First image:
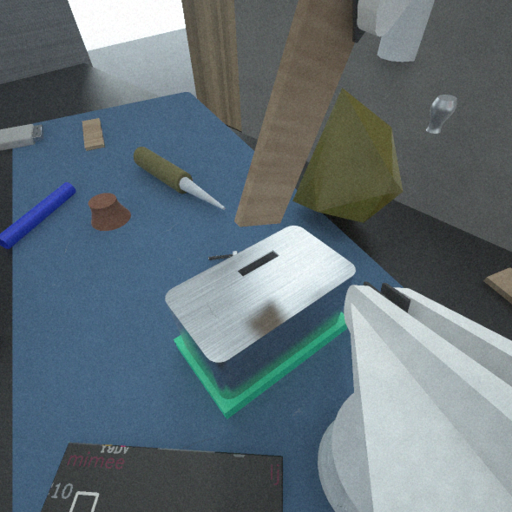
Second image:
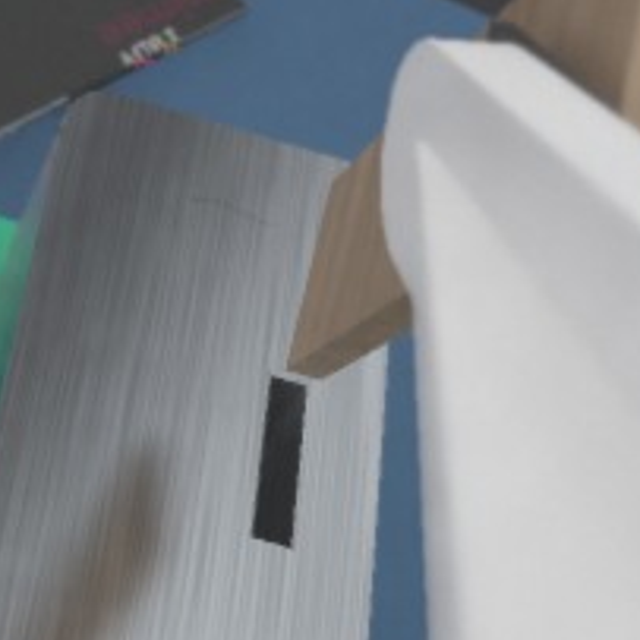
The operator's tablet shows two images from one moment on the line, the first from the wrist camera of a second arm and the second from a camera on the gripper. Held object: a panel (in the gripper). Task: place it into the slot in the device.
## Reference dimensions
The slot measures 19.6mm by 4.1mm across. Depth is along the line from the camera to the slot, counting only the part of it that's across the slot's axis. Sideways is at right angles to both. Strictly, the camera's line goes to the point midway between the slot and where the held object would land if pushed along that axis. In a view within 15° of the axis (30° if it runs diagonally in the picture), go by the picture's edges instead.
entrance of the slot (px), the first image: (258, 262)
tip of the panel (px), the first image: (258, 222)
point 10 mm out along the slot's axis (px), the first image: (257, 245)
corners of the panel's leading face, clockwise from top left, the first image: (233, 221), (274, 218), (280, 223), (239, 227)
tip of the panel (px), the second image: (325, 281)
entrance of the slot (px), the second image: (282, 457)
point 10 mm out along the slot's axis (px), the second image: (318, 416)
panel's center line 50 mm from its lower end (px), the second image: (521, 125)
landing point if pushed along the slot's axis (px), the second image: (230, 405)
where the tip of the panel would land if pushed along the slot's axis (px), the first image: (259, 275)
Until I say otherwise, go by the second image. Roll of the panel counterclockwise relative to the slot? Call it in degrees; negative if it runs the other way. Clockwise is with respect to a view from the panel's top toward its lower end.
-2
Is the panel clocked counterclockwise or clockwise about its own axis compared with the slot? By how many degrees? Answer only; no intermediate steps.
clockwise, 2 deg
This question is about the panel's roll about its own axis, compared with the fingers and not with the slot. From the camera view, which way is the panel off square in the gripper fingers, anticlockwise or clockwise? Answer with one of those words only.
clockwise
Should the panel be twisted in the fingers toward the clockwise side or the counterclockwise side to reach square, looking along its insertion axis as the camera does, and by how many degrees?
the counterclockwise side, 13 degrees
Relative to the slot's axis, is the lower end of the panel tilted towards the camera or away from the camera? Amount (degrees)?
away, 21 deg
